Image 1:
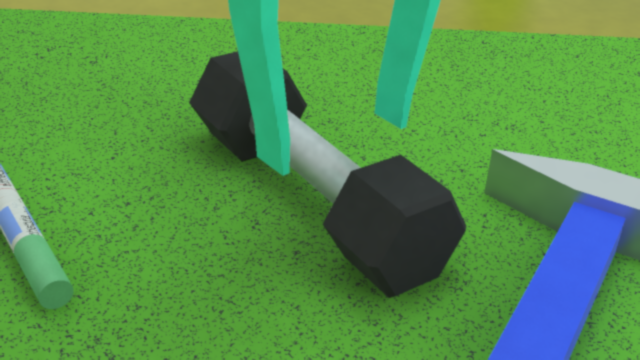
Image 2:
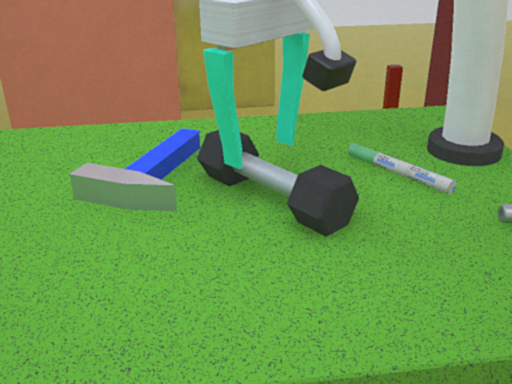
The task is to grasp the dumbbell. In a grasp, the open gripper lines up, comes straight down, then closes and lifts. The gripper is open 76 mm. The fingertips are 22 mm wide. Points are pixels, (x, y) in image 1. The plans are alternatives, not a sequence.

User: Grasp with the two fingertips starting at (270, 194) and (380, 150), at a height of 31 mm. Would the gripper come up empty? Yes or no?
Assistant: Yes

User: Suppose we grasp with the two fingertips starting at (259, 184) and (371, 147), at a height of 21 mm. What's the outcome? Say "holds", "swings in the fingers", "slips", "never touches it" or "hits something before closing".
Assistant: holds

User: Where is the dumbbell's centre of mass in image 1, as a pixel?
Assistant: (314, 158)

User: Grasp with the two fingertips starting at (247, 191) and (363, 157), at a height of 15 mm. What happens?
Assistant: It's held firmly, and lifts cleanly.

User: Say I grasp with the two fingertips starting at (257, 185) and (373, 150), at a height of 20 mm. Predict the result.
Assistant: It's held firmly, and lifts cleanly.

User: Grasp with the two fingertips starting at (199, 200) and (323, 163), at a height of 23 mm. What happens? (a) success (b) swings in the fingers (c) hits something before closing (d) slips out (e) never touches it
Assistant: c
